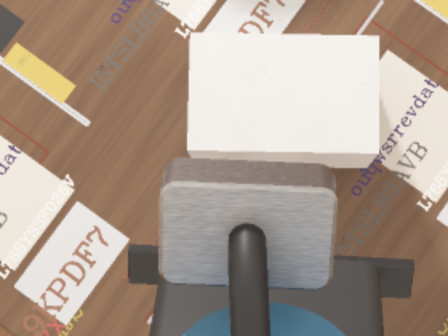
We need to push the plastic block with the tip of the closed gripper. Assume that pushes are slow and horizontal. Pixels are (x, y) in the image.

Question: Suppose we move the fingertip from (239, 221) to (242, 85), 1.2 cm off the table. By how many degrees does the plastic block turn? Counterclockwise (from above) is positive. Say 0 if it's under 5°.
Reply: -37

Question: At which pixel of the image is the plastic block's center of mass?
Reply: (282, 103)

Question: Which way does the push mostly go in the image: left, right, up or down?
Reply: up
